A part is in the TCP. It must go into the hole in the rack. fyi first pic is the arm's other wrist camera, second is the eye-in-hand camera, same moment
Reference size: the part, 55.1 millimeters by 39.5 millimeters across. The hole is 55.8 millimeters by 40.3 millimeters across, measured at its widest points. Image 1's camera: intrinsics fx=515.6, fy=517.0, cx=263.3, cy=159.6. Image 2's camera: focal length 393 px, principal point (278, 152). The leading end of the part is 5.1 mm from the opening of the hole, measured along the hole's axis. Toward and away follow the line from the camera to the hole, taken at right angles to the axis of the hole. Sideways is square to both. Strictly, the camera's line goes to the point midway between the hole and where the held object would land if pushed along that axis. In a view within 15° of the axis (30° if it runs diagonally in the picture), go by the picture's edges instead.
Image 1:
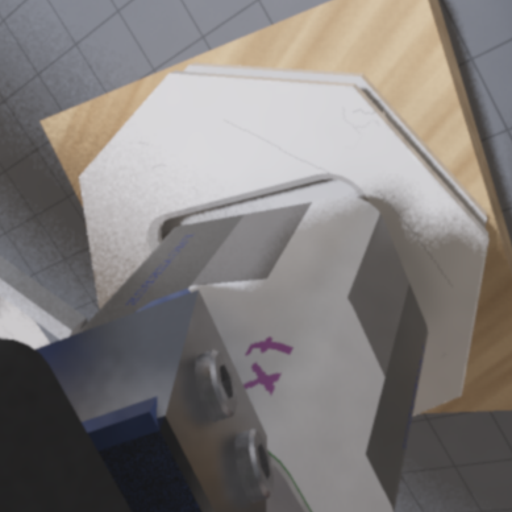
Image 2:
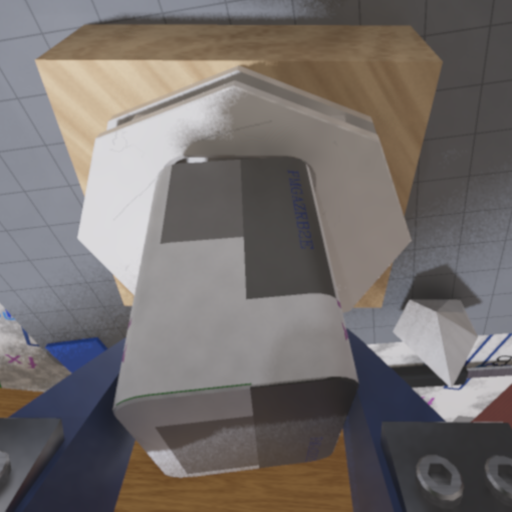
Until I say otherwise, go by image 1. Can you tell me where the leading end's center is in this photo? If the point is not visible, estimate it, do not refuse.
(289, 283)

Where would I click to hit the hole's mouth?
(268, 277)

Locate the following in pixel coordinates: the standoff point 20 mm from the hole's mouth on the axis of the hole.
(237, 329)

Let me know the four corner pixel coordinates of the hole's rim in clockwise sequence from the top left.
(145, 226), (349, 175), (408, 334), (207, 355)

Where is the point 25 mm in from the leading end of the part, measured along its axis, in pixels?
(242, 371)

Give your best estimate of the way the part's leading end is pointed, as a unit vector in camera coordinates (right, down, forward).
[0.39, -0.47, 0.79]

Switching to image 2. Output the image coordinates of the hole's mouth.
(242, 233)

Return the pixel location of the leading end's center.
(239, 228)

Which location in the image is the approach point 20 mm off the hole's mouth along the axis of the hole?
(236, 286)

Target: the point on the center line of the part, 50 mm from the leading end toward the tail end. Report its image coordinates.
(245, 428)

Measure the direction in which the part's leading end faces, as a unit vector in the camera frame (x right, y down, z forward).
[-0.10, -0.66, 0.75]

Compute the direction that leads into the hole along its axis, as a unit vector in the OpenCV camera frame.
[0.01, -0.57, 0.82]

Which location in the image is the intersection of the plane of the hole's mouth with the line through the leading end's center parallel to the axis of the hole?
(240, 216)

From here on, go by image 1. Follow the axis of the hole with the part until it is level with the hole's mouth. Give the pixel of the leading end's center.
(295, 271)

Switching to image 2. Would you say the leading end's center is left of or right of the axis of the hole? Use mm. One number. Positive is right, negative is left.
-1.2

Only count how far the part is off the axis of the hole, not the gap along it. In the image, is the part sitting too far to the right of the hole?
No

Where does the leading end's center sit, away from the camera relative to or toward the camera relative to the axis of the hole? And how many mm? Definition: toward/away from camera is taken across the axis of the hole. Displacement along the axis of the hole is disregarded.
Toward, 7.2 mm

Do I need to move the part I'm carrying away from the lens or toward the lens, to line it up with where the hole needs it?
I need to move it away from the lens.

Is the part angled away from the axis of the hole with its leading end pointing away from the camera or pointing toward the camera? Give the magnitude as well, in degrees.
Toward, 5.9°

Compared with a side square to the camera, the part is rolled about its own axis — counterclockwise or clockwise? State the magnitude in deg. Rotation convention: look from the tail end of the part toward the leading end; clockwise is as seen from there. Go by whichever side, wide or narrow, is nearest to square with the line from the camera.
Counterclockwise, 2.2°

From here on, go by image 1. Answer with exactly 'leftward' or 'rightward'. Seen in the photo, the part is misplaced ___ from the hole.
rightward
